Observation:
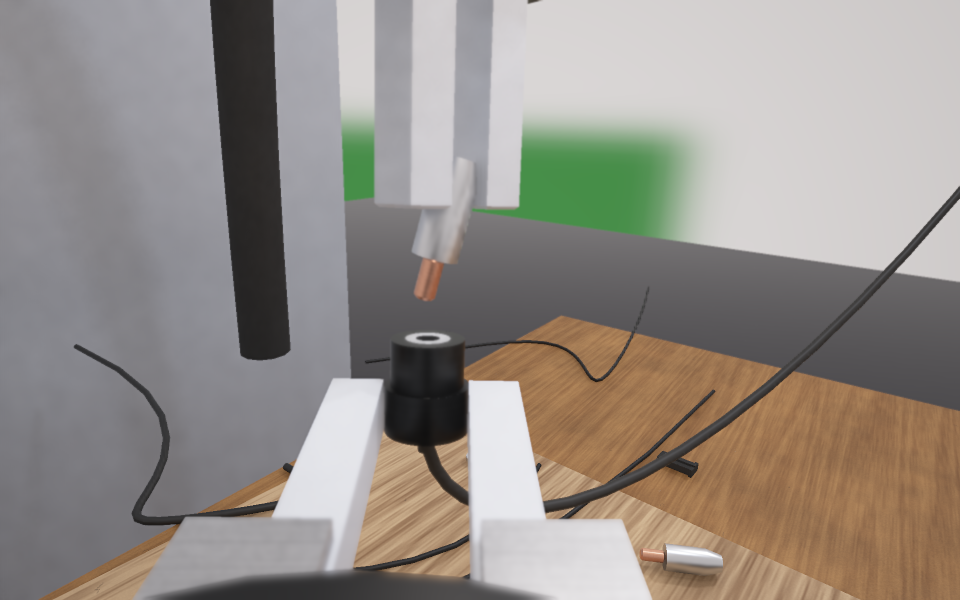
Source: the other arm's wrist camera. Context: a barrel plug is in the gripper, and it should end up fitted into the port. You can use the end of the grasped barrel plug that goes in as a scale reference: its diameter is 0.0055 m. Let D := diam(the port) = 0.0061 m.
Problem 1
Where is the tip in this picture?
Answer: (423, 298)
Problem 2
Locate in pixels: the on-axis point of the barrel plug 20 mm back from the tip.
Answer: (443, 222)
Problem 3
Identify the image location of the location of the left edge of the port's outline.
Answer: (415, 338)
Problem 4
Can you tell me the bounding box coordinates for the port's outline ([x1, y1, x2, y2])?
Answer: [415, 335, 440, 341]
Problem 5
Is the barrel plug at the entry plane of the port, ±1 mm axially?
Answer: No
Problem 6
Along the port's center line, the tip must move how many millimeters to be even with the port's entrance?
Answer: 9.4 mm
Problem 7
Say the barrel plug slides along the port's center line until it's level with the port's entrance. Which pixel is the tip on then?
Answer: (422, 334)
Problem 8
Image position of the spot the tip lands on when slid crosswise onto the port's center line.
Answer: (428, 301)
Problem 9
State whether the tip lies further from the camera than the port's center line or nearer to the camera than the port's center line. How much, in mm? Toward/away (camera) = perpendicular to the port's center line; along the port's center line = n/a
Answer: 4.1 mm further
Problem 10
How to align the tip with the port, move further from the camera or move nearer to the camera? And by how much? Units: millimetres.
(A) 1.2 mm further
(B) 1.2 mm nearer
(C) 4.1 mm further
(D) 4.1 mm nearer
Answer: D
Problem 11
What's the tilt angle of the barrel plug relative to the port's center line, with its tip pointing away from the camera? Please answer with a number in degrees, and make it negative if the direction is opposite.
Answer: 1.7
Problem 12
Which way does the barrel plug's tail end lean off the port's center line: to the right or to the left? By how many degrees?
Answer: 13.8° right
